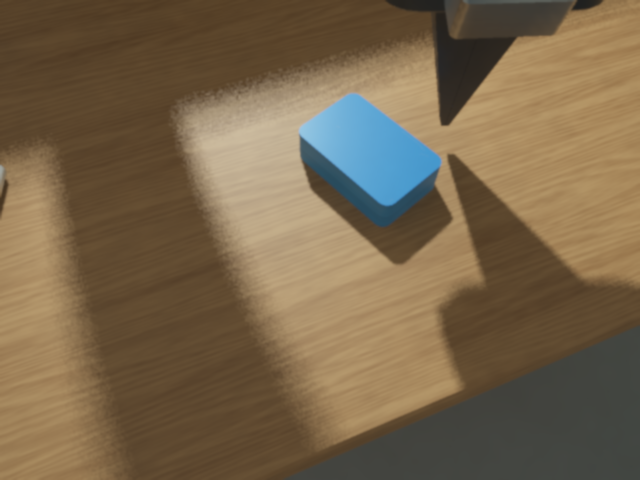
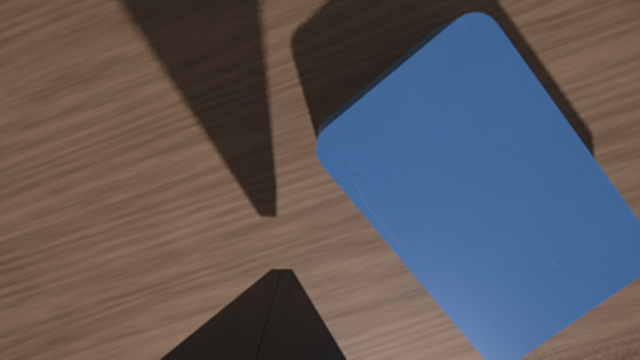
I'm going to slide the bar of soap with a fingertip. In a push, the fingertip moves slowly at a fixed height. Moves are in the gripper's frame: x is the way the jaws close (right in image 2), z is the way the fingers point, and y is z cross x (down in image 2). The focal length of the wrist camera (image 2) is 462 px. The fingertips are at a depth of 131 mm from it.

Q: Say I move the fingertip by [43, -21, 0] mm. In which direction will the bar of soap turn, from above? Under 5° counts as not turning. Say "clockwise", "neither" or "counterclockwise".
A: neither

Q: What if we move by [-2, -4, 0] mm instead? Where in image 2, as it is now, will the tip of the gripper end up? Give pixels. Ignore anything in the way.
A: [275, 267]

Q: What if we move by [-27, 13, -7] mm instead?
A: [182, 330]
